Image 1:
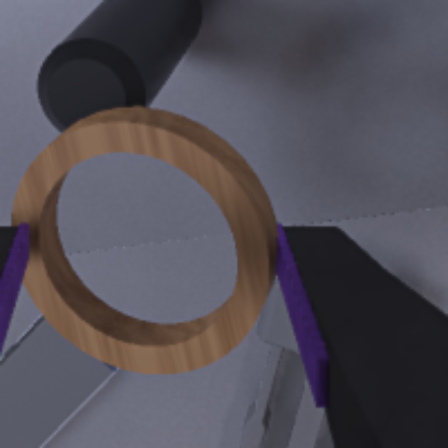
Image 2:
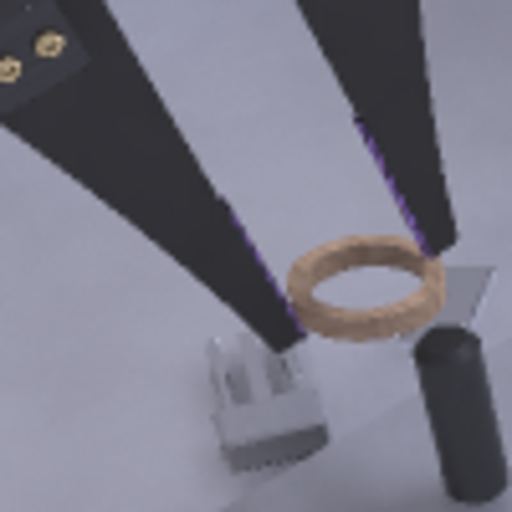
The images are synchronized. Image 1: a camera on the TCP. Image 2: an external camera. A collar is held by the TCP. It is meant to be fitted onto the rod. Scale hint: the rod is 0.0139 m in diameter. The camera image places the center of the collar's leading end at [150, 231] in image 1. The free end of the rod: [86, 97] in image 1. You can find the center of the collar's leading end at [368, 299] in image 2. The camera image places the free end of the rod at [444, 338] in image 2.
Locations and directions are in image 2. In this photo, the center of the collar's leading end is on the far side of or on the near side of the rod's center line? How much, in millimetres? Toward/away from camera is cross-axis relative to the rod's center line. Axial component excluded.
far side, 11 mm
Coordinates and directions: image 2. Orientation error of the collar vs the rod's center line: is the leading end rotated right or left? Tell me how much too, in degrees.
left, 5.2°
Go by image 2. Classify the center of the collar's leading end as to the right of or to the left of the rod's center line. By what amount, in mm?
left, 13 mm
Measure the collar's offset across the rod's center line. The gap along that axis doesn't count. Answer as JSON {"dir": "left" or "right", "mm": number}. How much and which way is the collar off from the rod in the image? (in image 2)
{"dir": "left", "mm": 13}
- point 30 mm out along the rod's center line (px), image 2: [414, 211]
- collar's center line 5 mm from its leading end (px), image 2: [365, 277]
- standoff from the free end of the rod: 6 mm
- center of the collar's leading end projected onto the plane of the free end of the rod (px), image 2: [374, 321]
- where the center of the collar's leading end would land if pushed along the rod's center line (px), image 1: [161, 210]
